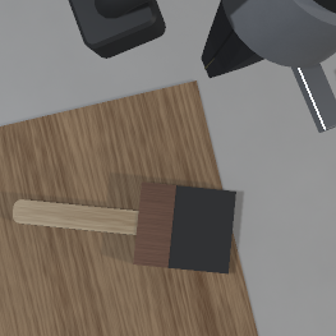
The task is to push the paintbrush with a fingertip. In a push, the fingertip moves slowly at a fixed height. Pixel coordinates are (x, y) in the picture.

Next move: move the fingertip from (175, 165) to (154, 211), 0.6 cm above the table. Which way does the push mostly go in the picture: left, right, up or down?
down

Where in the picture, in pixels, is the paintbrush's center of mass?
(148, 224)

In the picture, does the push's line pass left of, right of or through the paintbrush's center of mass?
Through it

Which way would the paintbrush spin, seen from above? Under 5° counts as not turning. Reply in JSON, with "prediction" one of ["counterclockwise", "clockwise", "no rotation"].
{"prediction": "no rotation"}
